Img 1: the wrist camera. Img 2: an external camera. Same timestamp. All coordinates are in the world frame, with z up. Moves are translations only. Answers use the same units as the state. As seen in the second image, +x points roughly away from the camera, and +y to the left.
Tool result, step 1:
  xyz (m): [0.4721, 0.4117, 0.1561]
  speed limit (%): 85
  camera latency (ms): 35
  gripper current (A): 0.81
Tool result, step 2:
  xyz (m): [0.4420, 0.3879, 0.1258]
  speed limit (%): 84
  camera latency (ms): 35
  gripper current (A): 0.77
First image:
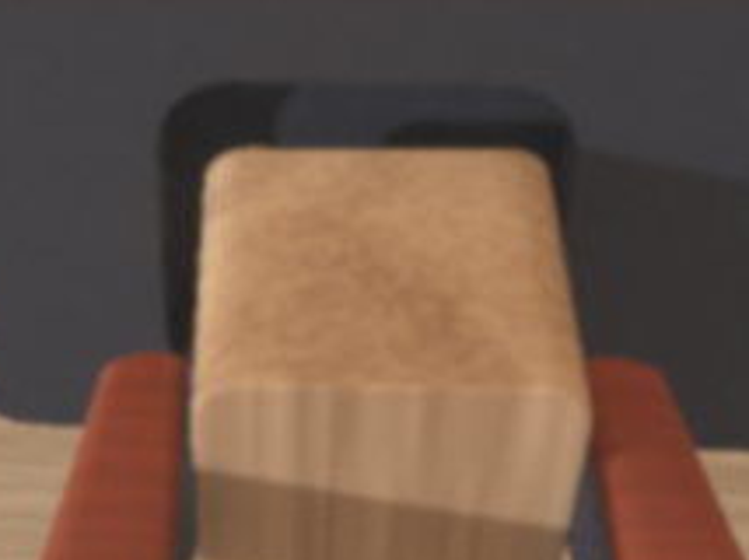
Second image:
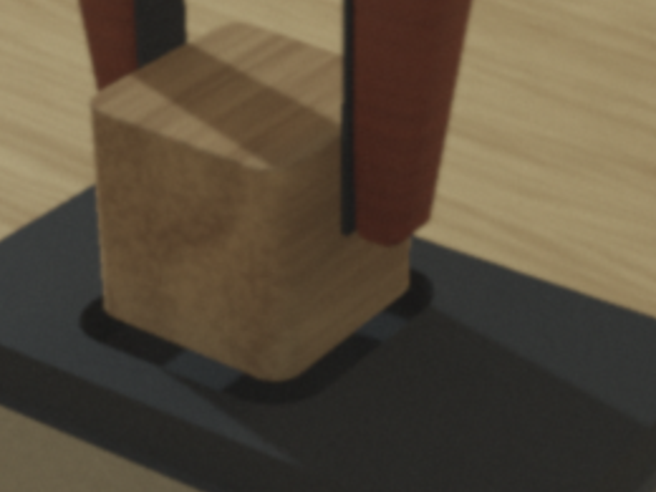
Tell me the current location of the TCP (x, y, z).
[0.4420, 0.3879, 0.1258]
